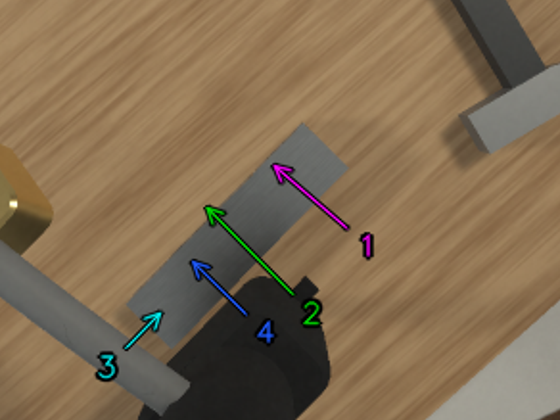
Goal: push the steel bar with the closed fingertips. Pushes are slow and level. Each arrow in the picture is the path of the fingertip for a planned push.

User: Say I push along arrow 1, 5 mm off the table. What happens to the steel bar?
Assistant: It slides, and turns counterclockwise by about 20° (seen from above).
